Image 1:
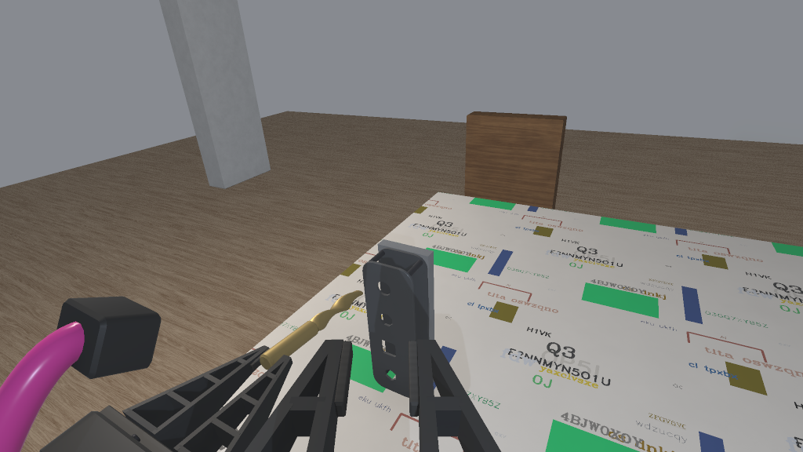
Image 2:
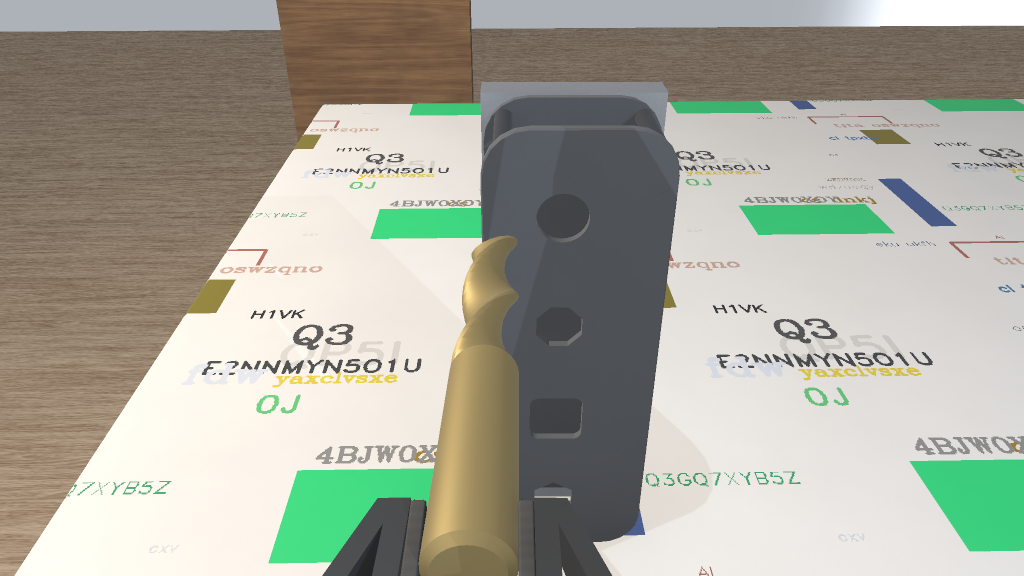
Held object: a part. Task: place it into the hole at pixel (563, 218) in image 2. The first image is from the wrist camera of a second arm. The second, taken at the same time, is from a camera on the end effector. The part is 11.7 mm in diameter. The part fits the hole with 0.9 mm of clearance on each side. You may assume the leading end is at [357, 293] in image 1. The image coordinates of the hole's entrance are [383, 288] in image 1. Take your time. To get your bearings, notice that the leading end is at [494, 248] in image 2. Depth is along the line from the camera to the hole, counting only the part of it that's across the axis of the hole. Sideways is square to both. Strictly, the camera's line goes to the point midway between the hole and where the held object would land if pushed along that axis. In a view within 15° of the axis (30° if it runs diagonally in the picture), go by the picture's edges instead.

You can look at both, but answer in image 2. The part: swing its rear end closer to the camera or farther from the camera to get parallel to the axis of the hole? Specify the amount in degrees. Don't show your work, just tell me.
6° farther
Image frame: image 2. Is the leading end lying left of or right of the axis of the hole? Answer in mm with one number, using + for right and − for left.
-17
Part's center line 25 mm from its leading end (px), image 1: [338, 307]
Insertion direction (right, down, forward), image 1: [0.49, -0.40, 0.77]
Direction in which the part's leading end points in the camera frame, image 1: [0.50, -0.31, 0.80]
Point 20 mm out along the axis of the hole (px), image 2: [568, 256]
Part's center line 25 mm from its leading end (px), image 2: [490, 295]
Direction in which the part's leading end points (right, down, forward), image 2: [0.01, -0.43, 0.90]
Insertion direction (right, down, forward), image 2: [0.00, -0.52, 0.86]
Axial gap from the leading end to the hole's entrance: 13 mm
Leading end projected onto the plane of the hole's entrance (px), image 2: [495, 223]
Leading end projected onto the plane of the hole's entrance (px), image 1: [366, 284]
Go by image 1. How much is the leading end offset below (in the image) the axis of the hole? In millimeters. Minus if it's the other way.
-12
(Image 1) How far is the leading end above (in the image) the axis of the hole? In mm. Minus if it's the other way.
12
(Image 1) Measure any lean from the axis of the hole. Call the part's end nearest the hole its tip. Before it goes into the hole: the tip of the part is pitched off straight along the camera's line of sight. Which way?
Away from the lens
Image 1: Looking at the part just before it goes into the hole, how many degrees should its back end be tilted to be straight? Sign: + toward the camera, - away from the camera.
-4°
